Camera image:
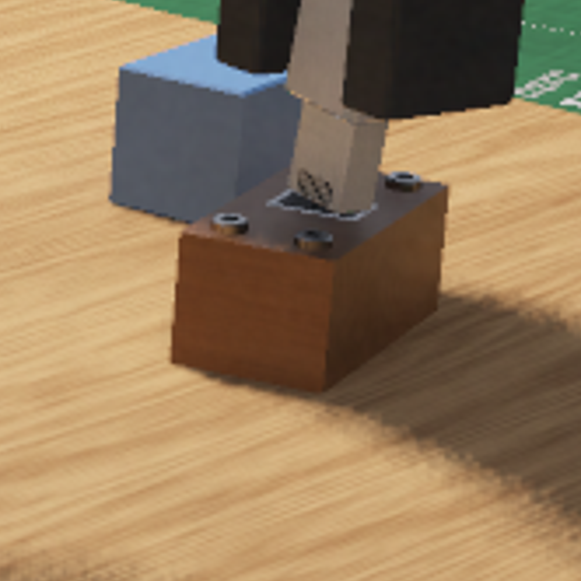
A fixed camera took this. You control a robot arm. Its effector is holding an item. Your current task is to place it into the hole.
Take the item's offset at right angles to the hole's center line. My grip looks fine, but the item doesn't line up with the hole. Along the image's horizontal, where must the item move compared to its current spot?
To the left of it.
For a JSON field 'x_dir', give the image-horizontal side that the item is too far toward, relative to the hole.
right
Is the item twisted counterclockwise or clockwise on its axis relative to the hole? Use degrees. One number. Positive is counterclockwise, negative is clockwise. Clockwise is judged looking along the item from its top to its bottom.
-27.5
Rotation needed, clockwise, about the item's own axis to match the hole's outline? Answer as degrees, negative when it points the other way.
-27.5
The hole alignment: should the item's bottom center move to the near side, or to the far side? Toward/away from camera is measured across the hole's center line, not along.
far side
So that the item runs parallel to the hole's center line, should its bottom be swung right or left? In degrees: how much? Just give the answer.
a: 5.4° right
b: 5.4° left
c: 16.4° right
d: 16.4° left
a
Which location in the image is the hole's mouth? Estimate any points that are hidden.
(321, 205)
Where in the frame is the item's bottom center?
(329, 199)
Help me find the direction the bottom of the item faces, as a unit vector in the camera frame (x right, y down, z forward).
[-0.11, 0.91, 0.40]
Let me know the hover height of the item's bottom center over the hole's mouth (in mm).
2.4 mm
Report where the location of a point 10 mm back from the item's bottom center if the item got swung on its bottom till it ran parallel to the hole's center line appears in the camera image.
(335, 134)
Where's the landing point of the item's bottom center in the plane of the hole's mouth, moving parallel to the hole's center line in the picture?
(327, 214)
